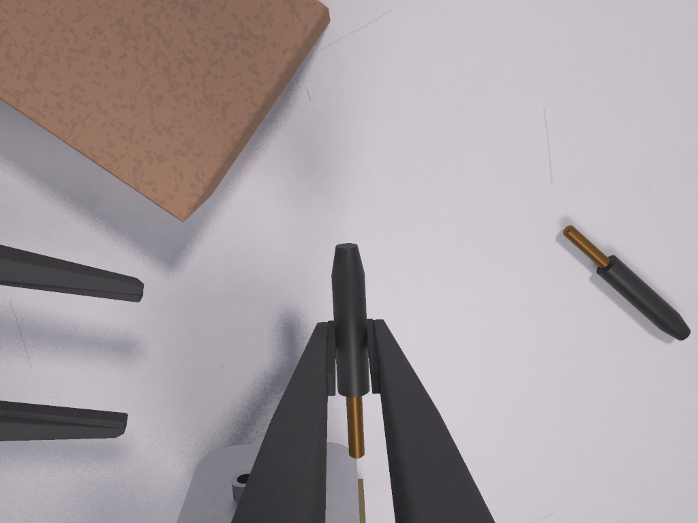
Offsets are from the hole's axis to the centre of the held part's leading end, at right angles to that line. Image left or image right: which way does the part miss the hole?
Image right
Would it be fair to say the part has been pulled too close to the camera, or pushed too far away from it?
pulled
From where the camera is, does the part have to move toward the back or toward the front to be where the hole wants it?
back
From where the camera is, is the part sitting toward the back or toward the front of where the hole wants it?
front
